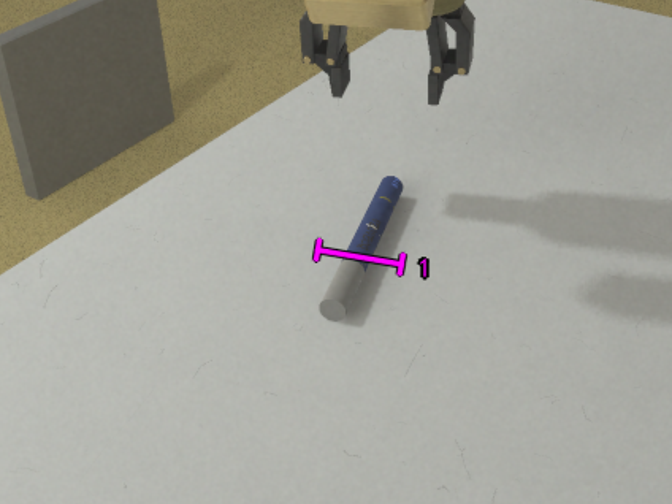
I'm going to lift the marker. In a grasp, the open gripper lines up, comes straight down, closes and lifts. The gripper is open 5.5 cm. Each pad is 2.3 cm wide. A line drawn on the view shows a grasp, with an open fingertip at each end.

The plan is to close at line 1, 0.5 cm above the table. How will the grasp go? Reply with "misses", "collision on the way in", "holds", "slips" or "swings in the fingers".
holds
